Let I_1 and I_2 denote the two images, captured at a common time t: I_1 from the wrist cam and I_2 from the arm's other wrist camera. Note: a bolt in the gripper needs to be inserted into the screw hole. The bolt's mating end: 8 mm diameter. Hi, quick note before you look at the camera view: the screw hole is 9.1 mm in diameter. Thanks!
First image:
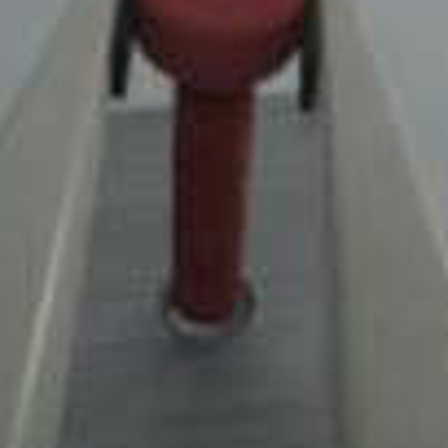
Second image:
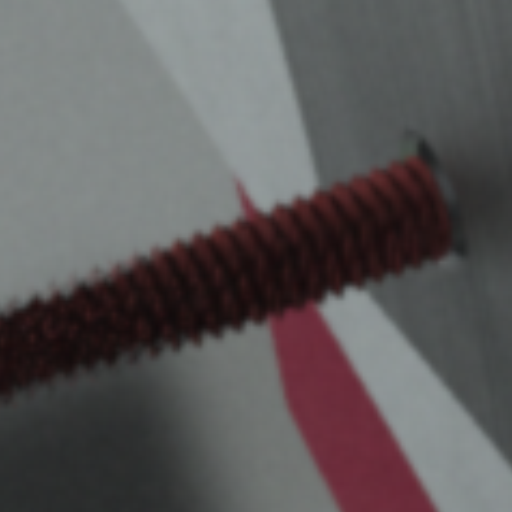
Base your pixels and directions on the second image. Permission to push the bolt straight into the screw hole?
Yes. It's lined up and straight, so slide it straight in.
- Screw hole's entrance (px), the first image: (206, 301)
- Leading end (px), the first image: (205, 301)
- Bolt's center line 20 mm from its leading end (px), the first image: (209, 199)
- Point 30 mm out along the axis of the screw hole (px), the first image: (203, 140)
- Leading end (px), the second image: (430, 206)
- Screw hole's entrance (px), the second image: (432, 202)
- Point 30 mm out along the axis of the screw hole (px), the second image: (41, 350)
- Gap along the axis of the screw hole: 0.3 mm
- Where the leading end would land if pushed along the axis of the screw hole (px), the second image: (433, 205)
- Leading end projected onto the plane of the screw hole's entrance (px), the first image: (205, 302)
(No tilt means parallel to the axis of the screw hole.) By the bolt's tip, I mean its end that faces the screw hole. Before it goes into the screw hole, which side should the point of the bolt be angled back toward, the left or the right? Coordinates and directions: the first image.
It should be angled back toward the right.
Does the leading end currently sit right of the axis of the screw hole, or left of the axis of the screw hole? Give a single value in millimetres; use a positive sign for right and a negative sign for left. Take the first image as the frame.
-0.1
